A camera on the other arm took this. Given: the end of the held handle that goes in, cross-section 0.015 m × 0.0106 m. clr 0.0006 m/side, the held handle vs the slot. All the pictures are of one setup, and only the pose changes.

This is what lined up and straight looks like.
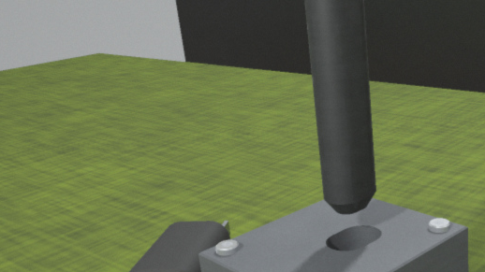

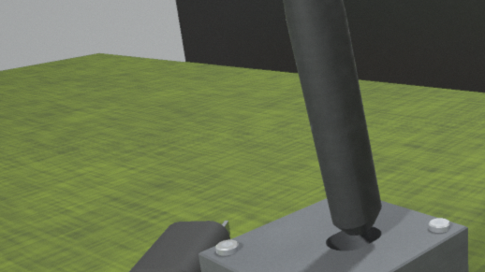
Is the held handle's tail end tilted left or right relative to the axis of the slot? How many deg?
left, 6.4°
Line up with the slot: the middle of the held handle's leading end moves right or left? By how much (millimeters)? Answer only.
left, 1.8 mm
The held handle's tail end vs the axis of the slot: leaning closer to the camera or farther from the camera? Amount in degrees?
closer, 5.7°
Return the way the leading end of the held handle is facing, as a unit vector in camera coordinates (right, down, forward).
[0.15, 0.89, 0.44]

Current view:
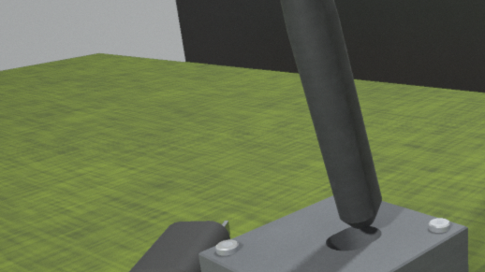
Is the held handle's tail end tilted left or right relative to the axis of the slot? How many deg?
left, 8.8°
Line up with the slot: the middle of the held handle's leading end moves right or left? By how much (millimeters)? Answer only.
left, 3.1 mm
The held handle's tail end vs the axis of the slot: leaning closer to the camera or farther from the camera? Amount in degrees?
closer, 8.5°
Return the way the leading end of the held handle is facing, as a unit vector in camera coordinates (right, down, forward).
[0.19, 0.86, 0.48]

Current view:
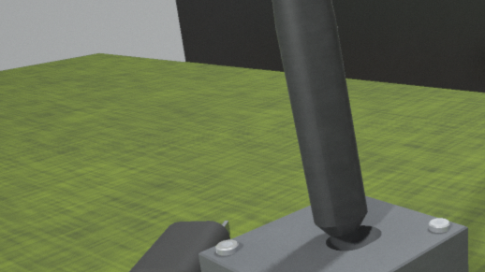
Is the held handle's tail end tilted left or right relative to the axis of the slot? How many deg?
left, 4.9°
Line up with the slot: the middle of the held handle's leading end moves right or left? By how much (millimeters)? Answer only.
right, 2.6 mm
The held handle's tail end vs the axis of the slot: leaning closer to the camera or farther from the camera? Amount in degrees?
farther, 1.3°
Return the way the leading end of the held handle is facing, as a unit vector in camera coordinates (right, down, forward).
[0.14, 0.93, 0.33]

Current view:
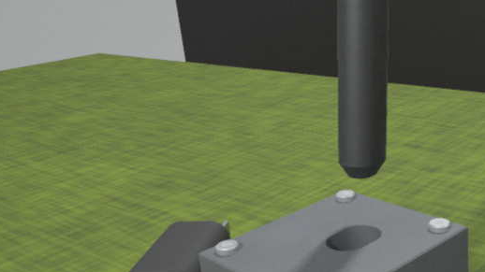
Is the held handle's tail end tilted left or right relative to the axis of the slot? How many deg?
right, 4.3°
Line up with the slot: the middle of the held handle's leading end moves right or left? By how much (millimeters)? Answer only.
left, 3.6 mm
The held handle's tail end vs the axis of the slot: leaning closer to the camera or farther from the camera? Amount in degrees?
farther, 3.8°
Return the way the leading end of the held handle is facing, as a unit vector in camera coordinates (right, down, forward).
[-0.02, 0.96, 0.28]

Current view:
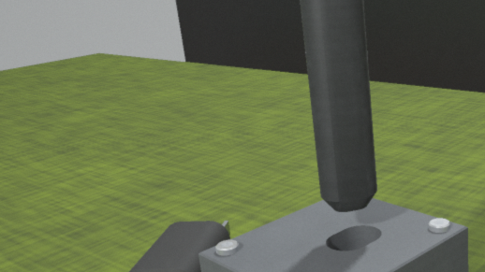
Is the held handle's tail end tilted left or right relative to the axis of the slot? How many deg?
left, 0.5°
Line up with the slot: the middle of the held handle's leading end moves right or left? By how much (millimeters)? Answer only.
right, 0.3 mm
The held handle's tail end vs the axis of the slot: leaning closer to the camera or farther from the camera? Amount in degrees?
farther, 0.6°
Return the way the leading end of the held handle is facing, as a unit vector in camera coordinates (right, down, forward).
[0.06, 0.94, 0.34]

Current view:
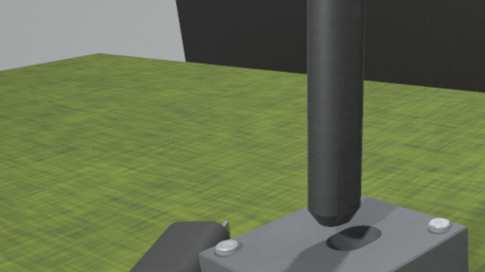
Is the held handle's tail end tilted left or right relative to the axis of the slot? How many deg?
right, 5.4°
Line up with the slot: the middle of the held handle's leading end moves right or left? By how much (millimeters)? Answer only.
right, 4.7 mm
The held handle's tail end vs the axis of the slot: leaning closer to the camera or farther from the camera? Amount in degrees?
farther, 2.5°
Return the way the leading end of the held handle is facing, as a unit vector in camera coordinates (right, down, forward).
[-0.04, 0.96, 0.29]

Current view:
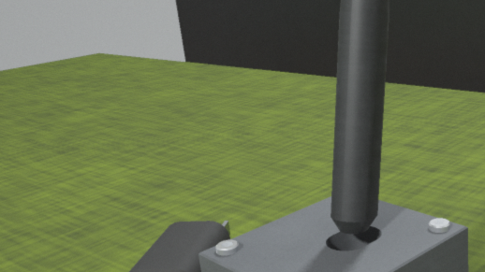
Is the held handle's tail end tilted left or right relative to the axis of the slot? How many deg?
right, 7.2°
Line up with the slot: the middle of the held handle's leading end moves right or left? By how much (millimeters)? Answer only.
left, 0.1 mm
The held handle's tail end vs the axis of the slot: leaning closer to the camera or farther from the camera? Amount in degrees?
farther, 9.1°
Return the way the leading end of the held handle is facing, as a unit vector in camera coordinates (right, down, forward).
[-0.06, 0.98, 0.18]
